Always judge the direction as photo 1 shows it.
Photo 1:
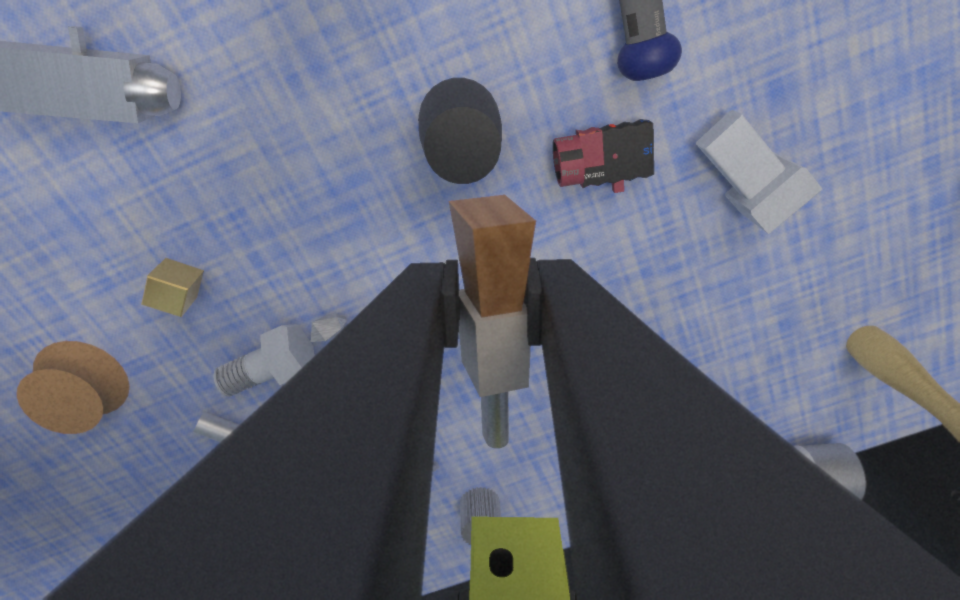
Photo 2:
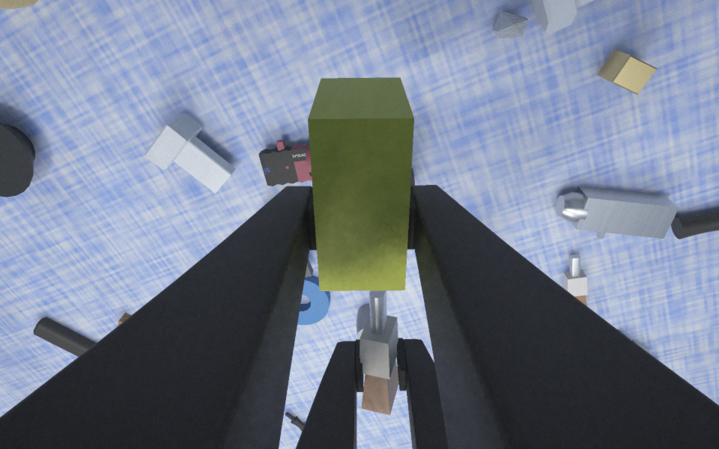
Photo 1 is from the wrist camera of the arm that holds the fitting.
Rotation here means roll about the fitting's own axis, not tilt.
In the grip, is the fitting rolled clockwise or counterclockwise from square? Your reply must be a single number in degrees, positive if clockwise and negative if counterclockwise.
-16.9
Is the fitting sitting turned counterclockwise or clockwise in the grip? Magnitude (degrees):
16.9° counterclockwise
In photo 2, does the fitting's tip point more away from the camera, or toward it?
Toward
